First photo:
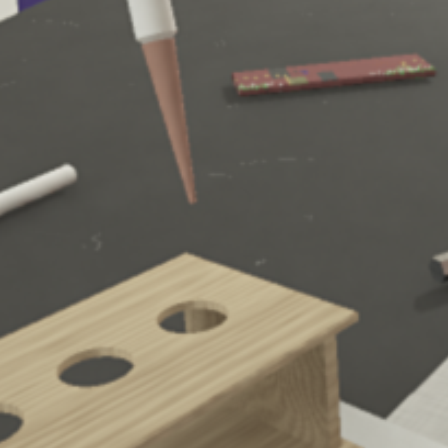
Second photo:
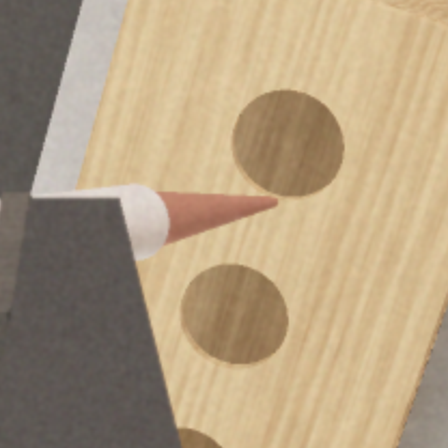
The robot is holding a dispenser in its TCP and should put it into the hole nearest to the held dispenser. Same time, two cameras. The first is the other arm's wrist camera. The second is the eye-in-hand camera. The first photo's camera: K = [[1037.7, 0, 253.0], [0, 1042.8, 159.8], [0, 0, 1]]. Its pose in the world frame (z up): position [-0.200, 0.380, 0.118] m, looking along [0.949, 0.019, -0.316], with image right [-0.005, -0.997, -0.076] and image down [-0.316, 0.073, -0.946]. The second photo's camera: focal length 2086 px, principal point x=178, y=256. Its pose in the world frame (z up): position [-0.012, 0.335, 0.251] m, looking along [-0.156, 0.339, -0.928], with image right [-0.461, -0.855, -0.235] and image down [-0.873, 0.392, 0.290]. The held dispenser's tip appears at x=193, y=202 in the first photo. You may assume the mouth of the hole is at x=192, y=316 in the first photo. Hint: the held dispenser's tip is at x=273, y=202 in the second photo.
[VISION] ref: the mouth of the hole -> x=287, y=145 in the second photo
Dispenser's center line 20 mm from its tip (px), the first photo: x=166, y=80
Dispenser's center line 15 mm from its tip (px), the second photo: x=202, y=212
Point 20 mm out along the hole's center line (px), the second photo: x=249, y=195
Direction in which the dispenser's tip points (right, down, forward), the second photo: [0.47, -0.09, 0.88]
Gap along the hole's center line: 21 mm
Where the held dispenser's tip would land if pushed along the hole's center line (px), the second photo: x=311, y=149
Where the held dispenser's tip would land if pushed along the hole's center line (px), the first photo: x=205, y=319
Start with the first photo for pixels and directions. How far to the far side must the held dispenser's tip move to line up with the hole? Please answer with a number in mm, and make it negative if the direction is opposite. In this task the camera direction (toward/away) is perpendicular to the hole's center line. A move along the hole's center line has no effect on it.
2
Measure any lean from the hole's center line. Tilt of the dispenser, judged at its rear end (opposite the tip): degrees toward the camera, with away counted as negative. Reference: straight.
-17°
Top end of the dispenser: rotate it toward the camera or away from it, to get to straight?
Toward
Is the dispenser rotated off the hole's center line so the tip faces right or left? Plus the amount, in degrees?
7° right
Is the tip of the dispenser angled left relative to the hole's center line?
No
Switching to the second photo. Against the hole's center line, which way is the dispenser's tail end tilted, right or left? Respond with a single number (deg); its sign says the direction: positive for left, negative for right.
15
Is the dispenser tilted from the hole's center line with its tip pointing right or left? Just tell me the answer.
Right
